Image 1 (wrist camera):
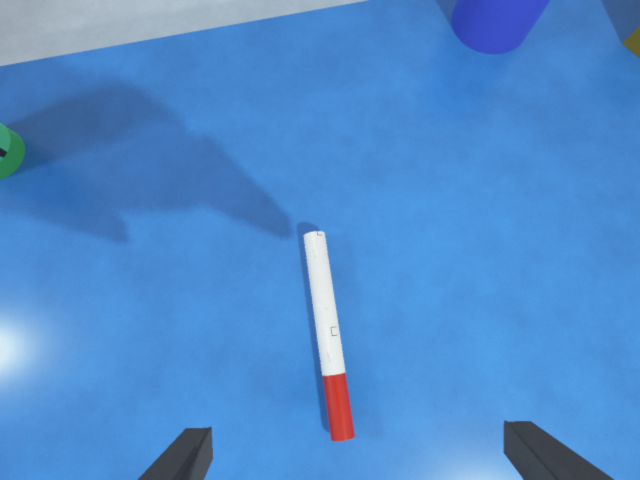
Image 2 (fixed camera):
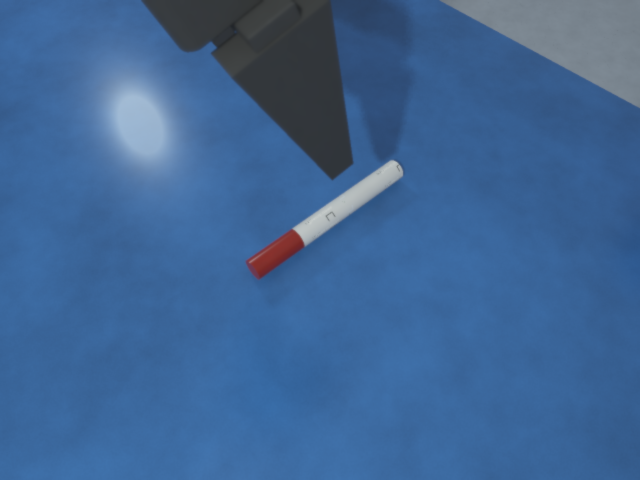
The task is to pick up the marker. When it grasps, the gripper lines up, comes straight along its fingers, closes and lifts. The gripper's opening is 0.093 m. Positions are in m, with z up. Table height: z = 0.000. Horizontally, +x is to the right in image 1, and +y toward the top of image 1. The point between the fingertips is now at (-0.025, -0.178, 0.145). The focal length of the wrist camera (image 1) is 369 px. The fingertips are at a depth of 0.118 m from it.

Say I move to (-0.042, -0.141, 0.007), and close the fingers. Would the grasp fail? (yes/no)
no
